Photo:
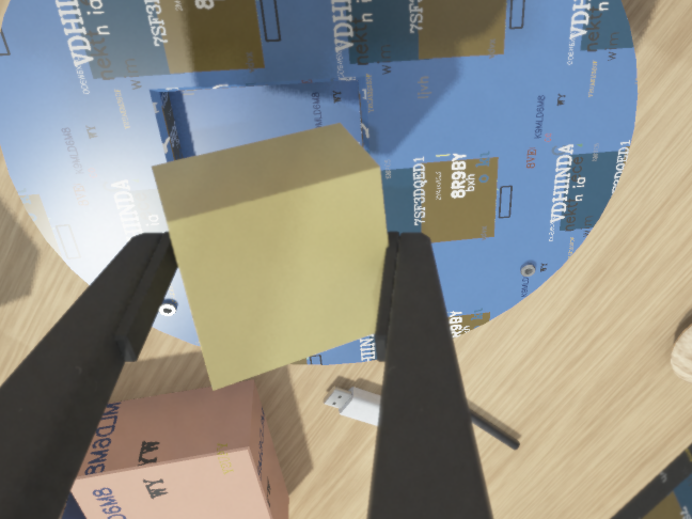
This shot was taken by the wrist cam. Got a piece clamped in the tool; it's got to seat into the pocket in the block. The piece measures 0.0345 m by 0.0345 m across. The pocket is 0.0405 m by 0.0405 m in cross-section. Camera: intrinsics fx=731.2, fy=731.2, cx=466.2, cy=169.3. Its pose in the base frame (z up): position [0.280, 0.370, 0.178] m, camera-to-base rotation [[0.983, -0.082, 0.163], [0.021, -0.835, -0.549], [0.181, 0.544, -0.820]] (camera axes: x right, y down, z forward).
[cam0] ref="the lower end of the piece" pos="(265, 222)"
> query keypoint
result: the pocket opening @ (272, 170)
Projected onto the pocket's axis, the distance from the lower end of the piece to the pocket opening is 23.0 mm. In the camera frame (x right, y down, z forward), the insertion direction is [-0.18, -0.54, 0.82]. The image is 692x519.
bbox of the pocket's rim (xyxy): [158, 82, 368, 249]
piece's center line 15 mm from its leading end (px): (285, 261)
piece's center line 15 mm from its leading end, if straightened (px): (262, 273)
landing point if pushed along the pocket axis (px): (270, 159)

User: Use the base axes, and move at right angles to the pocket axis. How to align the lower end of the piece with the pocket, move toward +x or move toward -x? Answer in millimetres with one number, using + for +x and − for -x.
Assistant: 0.1

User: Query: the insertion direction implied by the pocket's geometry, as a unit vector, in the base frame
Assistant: [0.00, 0.00, -1.00]

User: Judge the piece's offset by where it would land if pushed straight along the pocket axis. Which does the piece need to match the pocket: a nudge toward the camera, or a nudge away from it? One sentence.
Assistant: It needs a nudge away from the camera.

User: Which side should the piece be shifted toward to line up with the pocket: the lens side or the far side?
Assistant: the far side

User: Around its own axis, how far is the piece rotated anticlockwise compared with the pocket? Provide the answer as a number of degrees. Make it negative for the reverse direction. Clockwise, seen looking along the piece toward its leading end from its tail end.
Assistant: 2

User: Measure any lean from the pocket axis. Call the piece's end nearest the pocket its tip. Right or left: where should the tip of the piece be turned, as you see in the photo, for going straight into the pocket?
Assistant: right

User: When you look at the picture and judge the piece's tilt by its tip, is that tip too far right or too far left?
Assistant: The tip is too far left.

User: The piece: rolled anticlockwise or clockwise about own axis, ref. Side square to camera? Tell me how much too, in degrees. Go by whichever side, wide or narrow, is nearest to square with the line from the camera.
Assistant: 14° clockwise

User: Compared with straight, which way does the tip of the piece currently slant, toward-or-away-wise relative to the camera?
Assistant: Away from the camera

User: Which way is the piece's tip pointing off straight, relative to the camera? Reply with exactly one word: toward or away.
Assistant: away

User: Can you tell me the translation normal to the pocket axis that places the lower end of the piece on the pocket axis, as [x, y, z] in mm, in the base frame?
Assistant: [0.1, -2.8, 0.0]
